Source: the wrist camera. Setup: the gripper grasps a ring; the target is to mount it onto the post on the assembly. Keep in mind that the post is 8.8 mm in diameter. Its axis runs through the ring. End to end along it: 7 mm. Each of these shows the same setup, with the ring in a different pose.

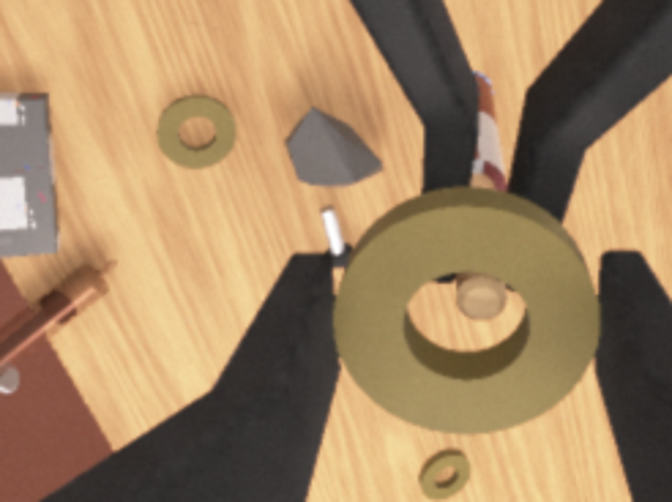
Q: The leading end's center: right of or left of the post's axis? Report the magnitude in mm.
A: Left, 2.6 mm
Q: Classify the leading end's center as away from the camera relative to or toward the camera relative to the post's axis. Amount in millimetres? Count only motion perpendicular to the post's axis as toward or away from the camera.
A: Toward, 1.0 mm
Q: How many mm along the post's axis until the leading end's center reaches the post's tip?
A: 0.6 mm

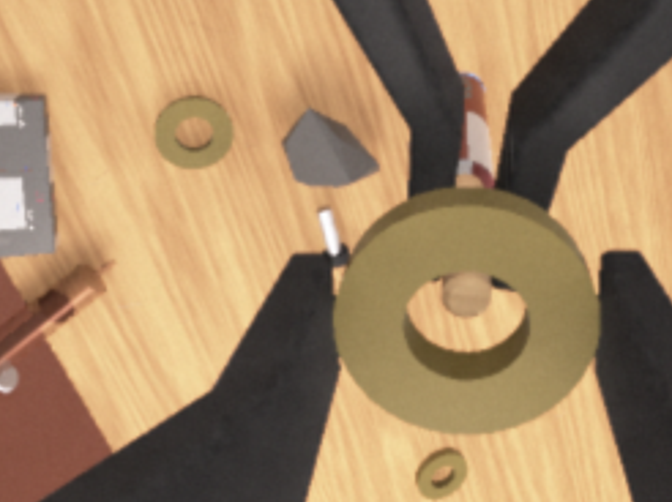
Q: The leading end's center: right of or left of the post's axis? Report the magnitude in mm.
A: 0.0 mm
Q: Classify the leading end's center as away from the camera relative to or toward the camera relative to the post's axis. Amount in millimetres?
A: Toward, 1.9 mm
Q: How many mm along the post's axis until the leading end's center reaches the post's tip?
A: 3.0 mm

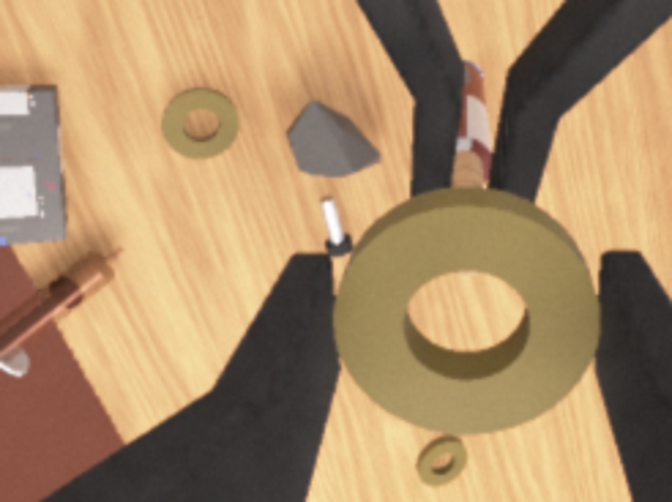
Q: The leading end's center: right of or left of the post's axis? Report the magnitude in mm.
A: 0.0 mm
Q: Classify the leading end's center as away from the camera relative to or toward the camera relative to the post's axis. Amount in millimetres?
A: 0.0 mm
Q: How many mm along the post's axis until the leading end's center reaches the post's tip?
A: 13.4 mm

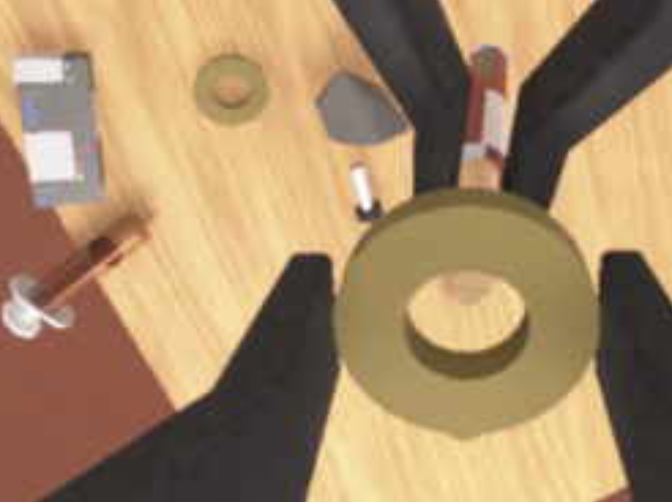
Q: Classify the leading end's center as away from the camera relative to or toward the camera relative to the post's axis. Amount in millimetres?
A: Toward, 3.2 mm
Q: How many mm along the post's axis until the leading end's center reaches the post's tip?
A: 6.9 mm

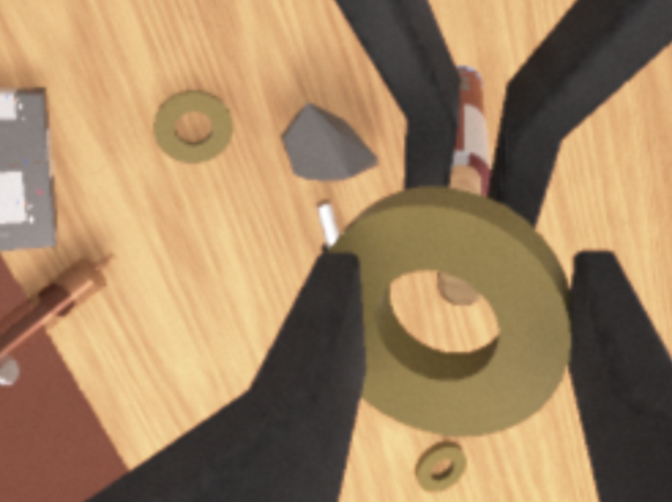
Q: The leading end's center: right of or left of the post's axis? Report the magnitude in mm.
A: Left, 2.5 mm
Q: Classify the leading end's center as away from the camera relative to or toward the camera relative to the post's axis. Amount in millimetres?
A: Toward, 0.6 mm
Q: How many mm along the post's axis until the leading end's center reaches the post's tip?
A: 4.7 mm

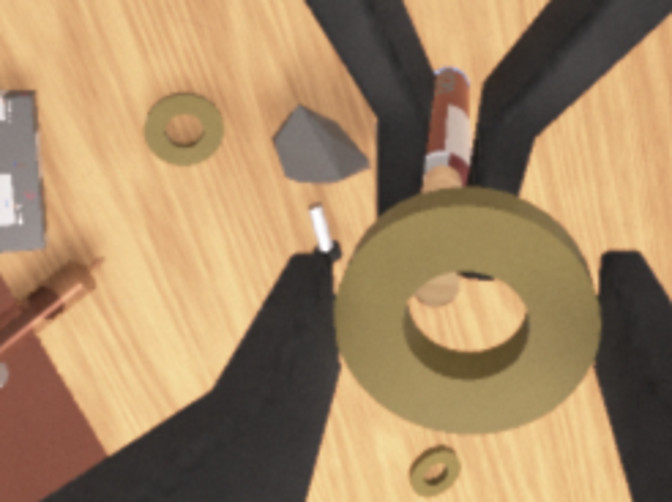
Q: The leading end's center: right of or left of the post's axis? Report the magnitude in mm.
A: Right, 5.6 mm
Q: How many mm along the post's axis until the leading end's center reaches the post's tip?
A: 3.3 mm

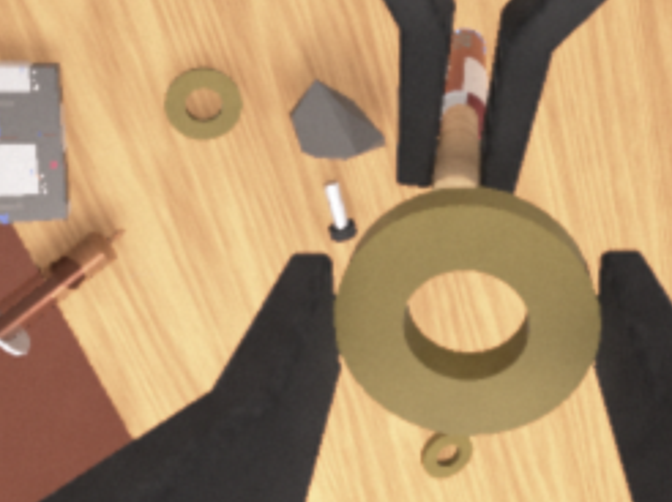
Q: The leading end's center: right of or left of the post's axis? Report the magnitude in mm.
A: Right, 3.0 mm
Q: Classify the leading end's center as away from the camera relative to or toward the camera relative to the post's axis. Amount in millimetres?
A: Away, 12.9 mm
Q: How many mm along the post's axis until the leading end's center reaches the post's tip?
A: 11.1 mm
